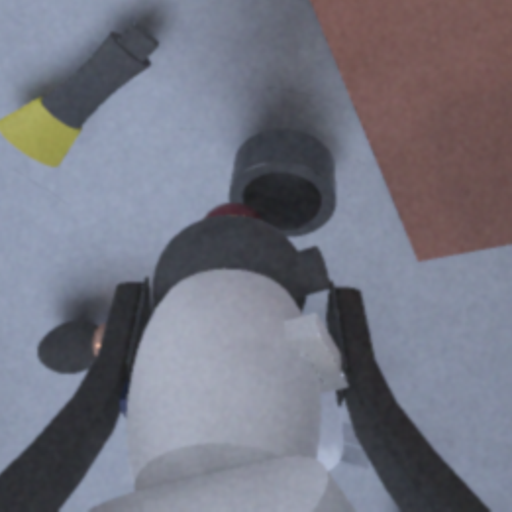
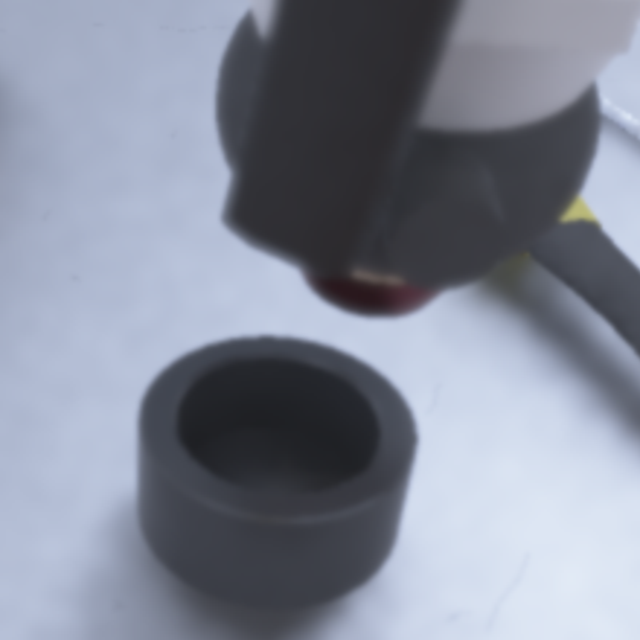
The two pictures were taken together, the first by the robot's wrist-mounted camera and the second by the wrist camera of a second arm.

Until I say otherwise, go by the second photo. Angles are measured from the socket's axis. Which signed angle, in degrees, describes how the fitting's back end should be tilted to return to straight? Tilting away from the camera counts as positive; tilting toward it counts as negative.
+5.5°
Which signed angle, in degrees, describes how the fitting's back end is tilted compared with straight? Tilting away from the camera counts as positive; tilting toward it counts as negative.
-5.5°
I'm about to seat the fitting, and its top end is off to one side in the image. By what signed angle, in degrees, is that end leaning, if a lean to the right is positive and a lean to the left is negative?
2.5°
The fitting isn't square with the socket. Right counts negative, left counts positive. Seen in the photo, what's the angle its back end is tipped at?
-2.5°
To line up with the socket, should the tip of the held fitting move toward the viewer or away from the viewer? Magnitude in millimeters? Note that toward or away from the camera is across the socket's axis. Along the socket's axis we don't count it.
9 mm toward
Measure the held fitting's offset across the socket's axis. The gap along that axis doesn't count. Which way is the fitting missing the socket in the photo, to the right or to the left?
It's missing it to the right.
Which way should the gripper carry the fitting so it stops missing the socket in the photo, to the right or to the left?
It should carry it to the left.
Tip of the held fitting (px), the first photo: (233, 224)
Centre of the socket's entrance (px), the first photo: (281, 202)
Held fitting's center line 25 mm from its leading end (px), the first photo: (228, 319)
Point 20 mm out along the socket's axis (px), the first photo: (277, 270)
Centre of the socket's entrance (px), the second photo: (279, 419)
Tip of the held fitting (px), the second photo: (369, 270)
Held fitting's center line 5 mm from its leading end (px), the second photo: (379, 227)
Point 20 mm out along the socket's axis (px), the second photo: (300, 238)
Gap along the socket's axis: 12 mm
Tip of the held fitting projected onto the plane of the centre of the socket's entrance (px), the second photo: (353, 366)
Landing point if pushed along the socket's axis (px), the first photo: (238, 187)
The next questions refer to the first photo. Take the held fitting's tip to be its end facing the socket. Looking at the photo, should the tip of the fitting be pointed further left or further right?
It should be pointed further right.
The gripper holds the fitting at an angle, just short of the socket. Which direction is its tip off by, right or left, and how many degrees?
Left, 4.5 degrees
